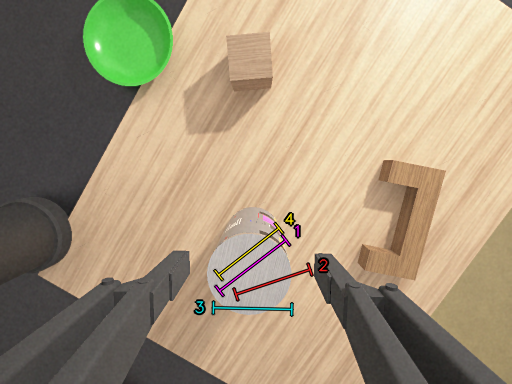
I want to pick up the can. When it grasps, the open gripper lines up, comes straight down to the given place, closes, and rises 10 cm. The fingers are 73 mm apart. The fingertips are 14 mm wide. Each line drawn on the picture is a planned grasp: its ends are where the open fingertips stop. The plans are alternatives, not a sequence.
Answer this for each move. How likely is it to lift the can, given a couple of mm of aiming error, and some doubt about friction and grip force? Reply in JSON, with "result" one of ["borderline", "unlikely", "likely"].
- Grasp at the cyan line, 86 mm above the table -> {"result": "unlikely"}
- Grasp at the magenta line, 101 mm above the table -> {"result": "likely"}
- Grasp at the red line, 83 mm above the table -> {"result": "unlikely"}
